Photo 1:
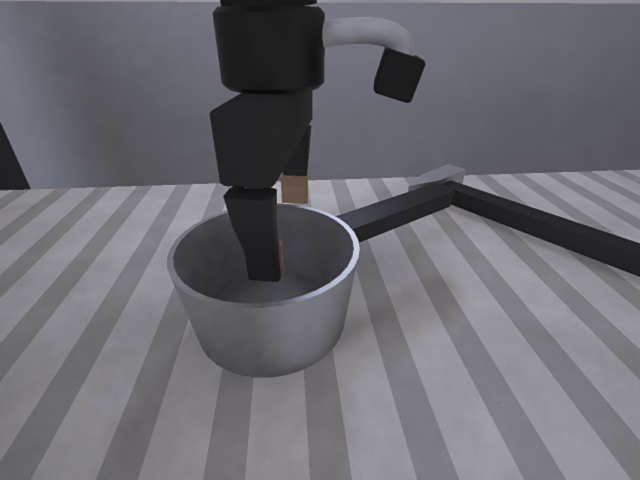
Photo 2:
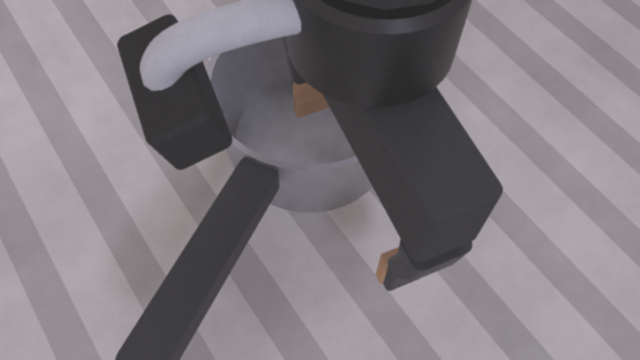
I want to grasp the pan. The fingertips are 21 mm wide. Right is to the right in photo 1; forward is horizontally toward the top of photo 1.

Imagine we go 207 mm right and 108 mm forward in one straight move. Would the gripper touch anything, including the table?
Yes
